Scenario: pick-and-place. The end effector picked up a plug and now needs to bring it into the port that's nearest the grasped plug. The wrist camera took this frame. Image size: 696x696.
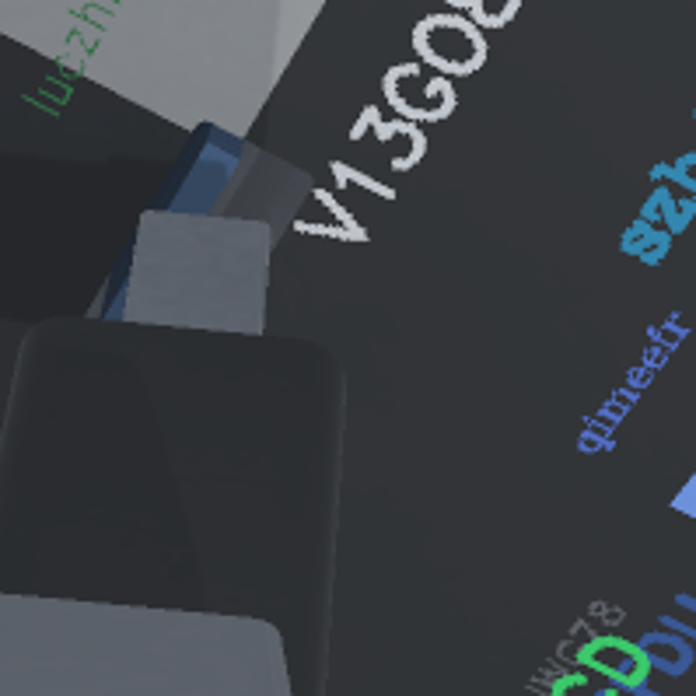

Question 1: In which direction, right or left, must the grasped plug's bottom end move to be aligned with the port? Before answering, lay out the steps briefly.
Tip at (195, 368), port at (185, 271)
Gap along the axis ≈ 7.3 mm
Pushed straight in, it lands at (222, 247)
Its miss has a component of 31.2 px right
Scale that way ≈ 27.25 px/mm
Offset = 31.2 / 27.25 = 1.1 mm
=> Left
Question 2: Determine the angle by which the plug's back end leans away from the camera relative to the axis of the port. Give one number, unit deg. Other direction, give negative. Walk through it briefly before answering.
Tip at (195, 368)
10 mm back along its center line: (175, 520)
If it were straight, that would be at (156, 549)
The difference has a component of 30.2 px towards the camera
At about 23.36 px/mm, that's 30.2 / 23.36 = 1.3 mm
Its back end leans asin(1.3 / 10) = 7° that way, so its tip points away from the camera
=> -7
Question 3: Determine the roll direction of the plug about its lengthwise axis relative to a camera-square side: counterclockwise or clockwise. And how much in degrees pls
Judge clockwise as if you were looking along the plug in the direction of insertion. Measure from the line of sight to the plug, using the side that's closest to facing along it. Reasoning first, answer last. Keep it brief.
Across its tip, its midline runs from (132, 362) to (259, 374)
Square to the camera, that would run from (132, 359) to (258, 378)
So it's rolled about 3° counterclockwise
=> 3° counterclockwise
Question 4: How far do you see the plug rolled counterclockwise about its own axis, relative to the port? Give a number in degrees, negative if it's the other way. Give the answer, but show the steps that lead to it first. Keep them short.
Across its tip, its midline runs from (132, 362) to (259, 374)
Matched to the port, that would run from (138, 340) to (252, 396)
So it's rolled about 23° counterclockwise
=> +23
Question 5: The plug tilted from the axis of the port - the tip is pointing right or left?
Left
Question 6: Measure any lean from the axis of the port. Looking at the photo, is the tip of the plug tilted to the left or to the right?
To the left.
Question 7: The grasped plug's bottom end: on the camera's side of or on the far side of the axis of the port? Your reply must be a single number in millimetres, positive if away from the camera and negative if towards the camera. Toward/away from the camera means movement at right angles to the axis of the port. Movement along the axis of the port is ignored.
-1.4
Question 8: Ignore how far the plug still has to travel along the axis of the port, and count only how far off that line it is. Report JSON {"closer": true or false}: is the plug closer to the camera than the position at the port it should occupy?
{"closer": true}
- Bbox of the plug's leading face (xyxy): [124, 205, 272, 520]
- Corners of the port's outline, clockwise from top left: (200, 117), (317, 178), (170, 413), (59, 359)
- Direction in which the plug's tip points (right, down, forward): [0.04, -0.68, 0.73]
